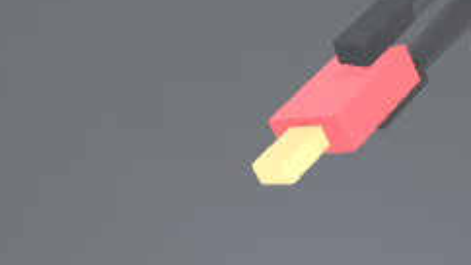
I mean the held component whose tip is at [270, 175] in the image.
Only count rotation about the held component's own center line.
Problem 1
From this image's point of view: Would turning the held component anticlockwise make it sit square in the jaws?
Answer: no

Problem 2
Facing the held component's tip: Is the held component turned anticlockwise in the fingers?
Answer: yes

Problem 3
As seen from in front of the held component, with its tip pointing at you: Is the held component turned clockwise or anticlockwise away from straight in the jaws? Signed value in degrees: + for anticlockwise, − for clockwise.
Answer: +13

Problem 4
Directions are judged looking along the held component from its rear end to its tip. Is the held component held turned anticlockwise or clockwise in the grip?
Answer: clockwise
